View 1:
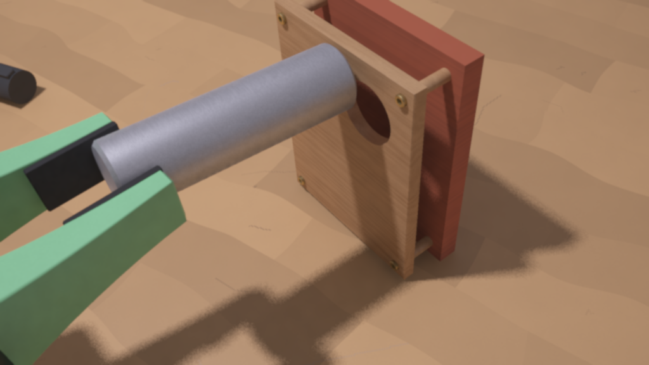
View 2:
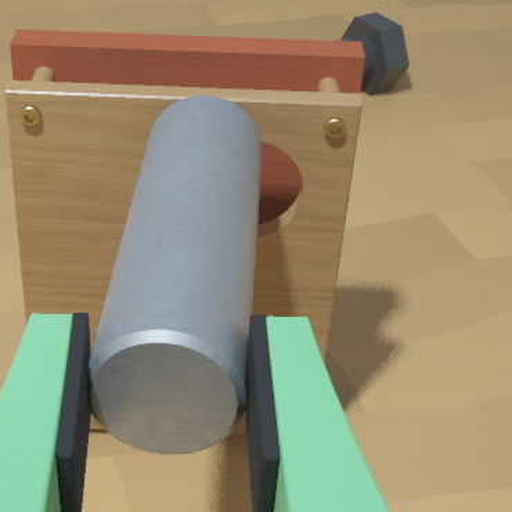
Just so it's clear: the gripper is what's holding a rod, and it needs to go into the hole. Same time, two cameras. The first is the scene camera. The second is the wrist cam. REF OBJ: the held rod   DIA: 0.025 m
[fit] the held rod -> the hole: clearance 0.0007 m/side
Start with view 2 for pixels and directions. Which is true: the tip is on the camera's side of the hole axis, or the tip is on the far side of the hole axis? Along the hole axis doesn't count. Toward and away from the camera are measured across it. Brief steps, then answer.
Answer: View 2: tip at (205, 146), hole at (246, 191)
View 1: tip at (337, 75), hole at (366, 113)
Let g be the gap along the axis, d the offset away from view 2's camera, and s the offset to the right in view 2
s ≈ -9.4 mm
In view 2 it looks -10.1 mm out along the axis: 0.51 g + 0.86 d + 0.03 s = -10.1
In view 1 it looks 2.2 mm out along the axis: 0.87 g + 0.36 d - 0.34 s = 2.2
Solving: g = 4.7 mm, d = -14.2 mm
Final answer: camera's side
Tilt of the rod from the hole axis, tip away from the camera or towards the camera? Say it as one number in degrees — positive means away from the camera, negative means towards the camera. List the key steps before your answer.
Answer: Tip at (205, 146)
50 mm back along its center line: (184, 271)
If it were straight, that would be at (198, 278)
The difference has a component of 6.4 px towards the camera
At about 4.52 px/mm, that's 6.4 / 4.52 = 1.4 mm
Its tail end leans asin(1.4 / 50) = 2° that way, so its tip points away from the camera
Final answer: +2
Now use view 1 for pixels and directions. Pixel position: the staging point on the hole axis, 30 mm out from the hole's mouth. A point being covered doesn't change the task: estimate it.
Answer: (300, 151)
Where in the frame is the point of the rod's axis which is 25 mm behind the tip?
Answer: (278, 102)
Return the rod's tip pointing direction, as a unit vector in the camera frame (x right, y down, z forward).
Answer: [0.82, -0.43, 0.38]
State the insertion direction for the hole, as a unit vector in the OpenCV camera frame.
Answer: [0.79, -0.48, 0.39]
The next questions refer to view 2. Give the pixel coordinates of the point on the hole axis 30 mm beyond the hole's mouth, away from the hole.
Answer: (247, 265)
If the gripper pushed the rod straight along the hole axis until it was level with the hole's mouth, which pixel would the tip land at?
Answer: (206, 136)
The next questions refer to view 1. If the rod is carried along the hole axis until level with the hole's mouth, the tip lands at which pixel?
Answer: (347, 70)
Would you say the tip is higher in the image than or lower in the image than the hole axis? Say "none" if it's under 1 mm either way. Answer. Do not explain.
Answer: higher
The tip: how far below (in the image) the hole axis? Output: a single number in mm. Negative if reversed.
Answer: -16.7
